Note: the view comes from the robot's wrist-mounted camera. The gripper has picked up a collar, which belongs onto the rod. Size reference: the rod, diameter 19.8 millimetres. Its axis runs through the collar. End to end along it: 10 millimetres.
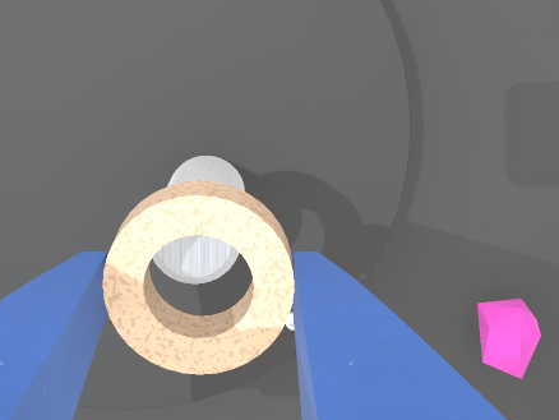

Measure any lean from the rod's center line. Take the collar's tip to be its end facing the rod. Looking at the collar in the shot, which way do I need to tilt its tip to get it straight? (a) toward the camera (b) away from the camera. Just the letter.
b
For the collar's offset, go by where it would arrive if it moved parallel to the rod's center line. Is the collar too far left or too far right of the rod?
right
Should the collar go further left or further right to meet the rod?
left
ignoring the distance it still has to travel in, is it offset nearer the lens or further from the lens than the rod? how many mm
further from the lens, 3 mm
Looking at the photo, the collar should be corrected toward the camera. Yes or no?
Yes
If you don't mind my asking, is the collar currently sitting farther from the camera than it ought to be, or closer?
farther
